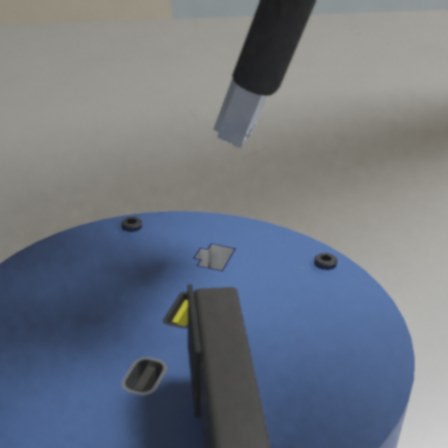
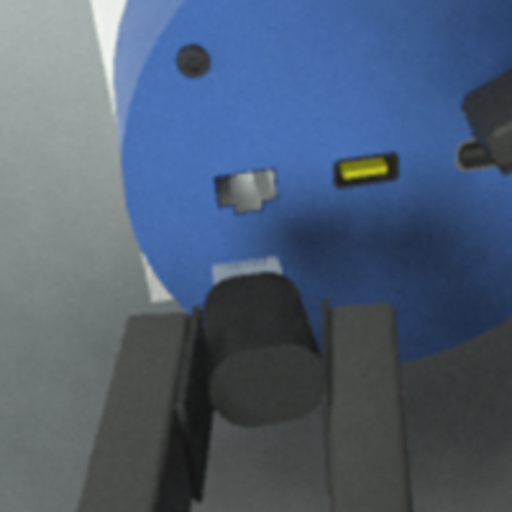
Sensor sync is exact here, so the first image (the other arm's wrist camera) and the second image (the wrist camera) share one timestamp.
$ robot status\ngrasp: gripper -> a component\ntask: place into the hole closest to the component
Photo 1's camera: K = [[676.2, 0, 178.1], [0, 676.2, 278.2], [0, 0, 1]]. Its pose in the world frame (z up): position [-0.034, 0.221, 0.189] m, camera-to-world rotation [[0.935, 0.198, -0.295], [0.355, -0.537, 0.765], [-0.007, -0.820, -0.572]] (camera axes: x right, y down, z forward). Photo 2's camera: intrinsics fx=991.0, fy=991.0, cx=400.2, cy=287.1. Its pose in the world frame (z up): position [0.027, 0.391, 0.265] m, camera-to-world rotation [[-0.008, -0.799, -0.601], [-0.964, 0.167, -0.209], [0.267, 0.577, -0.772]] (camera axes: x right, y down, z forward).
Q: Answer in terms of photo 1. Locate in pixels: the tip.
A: [234, 135]

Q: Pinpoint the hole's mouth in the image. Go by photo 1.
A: [216, 257]

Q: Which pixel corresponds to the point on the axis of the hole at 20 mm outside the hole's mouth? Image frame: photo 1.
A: [218, 194]

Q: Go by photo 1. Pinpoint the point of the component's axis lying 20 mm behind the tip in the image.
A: [263, 63]

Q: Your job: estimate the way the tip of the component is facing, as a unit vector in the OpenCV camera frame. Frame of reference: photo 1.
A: [-0.30, 0.75, 0.60]

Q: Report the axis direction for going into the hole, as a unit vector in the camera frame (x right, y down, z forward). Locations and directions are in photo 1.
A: [0.01, 0.82, 0.57]

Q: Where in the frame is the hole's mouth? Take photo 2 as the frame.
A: [246, 188]

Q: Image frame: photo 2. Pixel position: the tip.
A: [247, 277]

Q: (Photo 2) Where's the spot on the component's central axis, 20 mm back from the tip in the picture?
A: [254, 315]

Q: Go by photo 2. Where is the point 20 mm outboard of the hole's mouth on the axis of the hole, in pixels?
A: [261, 239]

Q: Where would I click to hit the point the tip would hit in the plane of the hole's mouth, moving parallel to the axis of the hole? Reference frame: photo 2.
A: [222, 181]

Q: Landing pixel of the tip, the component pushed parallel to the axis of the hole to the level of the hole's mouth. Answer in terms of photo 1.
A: [229, 250]

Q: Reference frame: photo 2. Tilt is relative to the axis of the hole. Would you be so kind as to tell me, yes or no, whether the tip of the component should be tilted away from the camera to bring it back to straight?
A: No

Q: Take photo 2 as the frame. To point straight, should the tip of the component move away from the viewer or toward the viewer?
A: toward

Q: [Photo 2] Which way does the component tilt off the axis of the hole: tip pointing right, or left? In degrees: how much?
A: right, 1°

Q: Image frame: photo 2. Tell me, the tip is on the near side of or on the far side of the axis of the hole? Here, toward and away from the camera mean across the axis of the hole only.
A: near side

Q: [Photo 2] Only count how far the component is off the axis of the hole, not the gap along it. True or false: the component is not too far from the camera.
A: True

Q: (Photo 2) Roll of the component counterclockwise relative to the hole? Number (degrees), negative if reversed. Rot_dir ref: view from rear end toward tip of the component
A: 0

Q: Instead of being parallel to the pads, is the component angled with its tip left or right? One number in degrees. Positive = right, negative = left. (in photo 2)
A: -9

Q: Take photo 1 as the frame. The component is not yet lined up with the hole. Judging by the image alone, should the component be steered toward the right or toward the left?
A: Toward the left

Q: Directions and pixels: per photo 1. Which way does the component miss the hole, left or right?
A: right
